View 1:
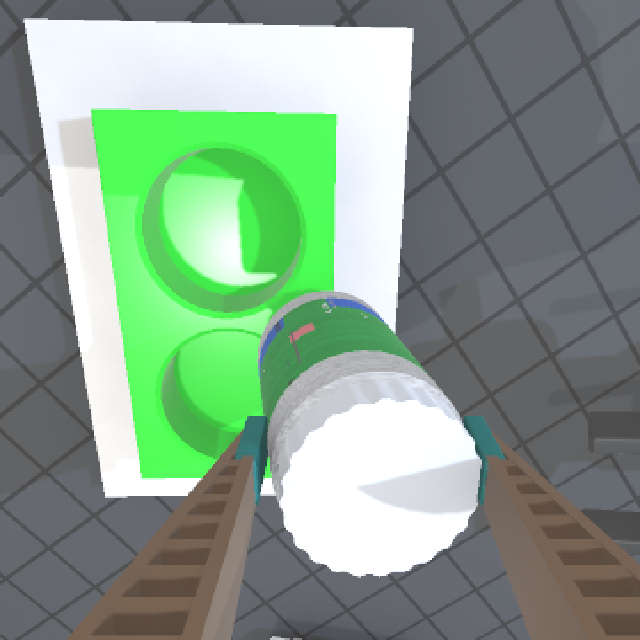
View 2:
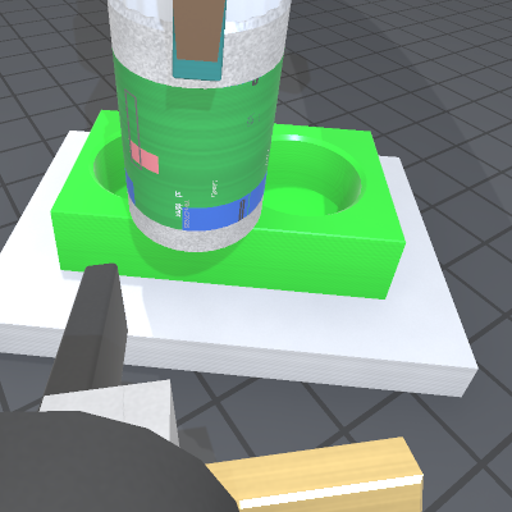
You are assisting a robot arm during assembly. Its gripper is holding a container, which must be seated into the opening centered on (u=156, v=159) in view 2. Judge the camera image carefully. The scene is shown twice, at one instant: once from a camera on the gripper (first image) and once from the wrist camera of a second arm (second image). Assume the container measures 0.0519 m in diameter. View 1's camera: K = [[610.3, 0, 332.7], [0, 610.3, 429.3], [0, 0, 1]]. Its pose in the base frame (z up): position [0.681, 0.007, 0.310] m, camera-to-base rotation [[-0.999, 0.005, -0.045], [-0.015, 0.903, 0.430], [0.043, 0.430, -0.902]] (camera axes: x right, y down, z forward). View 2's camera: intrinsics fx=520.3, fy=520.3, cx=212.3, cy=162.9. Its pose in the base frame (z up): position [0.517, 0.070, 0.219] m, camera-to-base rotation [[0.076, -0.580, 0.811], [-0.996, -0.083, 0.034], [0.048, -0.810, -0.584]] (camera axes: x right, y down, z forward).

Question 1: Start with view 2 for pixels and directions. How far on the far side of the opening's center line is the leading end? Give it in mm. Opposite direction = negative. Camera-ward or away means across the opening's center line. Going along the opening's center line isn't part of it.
-40.2
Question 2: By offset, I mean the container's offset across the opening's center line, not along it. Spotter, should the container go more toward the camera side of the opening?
No
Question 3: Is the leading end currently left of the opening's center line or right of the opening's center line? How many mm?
16.6 mm right
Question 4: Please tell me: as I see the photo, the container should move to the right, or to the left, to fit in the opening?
To the left
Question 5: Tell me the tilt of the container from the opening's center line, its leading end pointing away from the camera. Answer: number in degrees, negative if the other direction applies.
6
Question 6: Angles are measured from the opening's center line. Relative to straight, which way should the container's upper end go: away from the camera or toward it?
Its upper end should go away from the camera.
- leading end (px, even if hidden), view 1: (324, 356)
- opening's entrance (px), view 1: (231, 401)
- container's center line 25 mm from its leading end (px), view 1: (334, 379)
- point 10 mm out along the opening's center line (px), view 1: (229, 411)
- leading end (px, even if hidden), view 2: (195, 202)
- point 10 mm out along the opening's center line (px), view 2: (156, 141)
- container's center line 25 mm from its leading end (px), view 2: (196, 155)
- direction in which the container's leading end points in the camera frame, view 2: [-0.03, 0.74, 0.67]
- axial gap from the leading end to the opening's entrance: 7.6 mm
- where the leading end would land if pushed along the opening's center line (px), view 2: (195, 217)
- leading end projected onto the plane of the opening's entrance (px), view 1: (324, 350)
